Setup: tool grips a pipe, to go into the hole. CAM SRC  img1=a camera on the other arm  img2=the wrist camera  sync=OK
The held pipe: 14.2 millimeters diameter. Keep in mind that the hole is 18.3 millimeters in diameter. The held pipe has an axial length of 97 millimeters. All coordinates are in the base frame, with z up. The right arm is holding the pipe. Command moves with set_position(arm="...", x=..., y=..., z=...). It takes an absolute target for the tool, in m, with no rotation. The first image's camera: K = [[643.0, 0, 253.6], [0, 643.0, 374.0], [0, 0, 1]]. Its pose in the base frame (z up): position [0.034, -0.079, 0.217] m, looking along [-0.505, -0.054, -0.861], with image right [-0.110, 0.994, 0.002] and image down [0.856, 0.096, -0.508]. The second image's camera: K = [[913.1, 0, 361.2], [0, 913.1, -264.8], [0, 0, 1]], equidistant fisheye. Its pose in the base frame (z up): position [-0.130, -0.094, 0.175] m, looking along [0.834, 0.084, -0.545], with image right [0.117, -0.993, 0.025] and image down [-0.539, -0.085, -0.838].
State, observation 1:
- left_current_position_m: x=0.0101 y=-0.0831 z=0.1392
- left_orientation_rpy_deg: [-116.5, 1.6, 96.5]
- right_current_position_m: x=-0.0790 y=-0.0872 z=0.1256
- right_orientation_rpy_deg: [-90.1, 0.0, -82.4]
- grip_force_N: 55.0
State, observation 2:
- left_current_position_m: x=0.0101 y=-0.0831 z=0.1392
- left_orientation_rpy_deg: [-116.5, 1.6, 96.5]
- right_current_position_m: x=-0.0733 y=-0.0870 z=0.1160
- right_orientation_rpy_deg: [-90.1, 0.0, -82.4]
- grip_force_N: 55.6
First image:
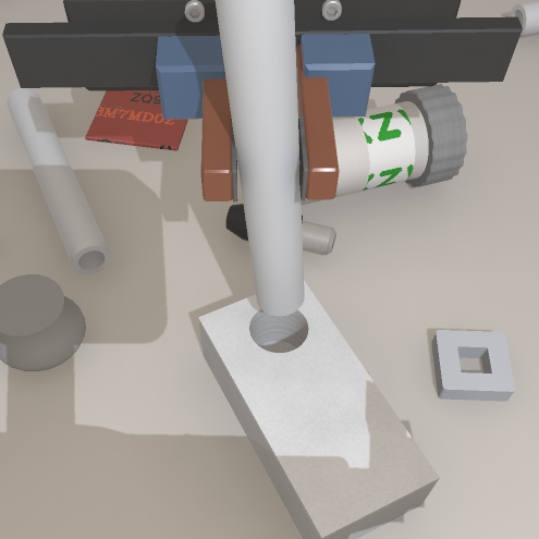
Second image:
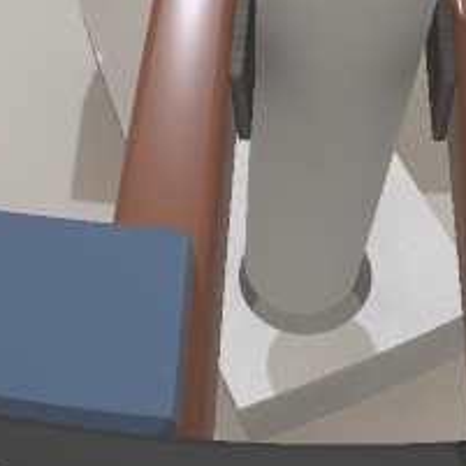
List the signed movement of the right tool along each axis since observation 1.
x=0.0057 y=0.0002 z=-0.0096

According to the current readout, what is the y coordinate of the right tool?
-0.0870

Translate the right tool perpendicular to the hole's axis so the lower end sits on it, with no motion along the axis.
set_position(arm="right", x=-0.0701, y=-0.0867, z=0.1160)
